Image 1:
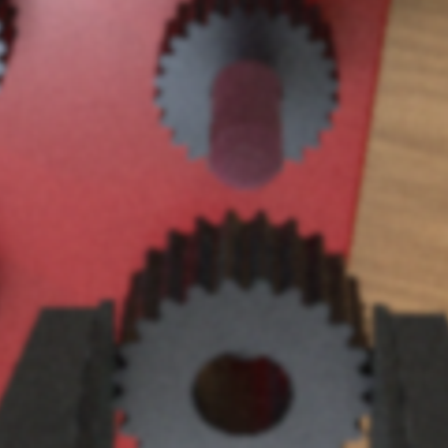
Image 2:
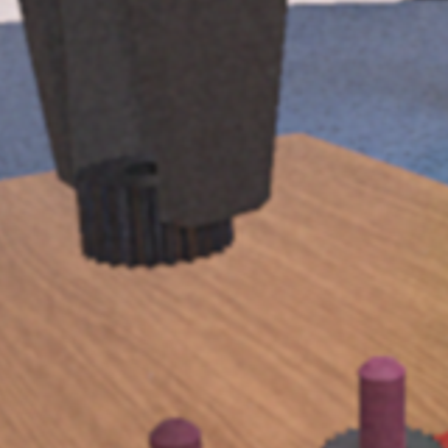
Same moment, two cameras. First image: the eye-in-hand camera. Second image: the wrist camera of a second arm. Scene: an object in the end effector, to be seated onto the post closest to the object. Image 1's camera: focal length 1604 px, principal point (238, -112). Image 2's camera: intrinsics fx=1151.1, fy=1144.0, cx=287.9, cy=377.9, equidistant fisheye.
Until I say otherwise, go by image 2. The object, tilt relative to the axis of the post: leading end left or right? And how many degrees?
0°
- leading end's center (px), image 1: (243, 316)
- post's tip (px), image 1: (245, 164)
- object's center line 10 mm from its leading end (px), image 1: (242, 372)
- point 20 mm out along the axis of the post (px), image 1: (244, 246)
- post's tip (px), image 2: (173, 424)
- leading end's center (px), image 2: (157, 244)
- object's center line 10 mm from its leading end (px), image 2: (153, 188)
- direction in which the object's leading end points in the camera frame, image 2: [0.04, 0.91, 0.41]
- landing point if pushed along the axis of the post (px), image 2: (173, 424)
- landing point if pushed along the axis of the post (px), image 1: (246, 164)
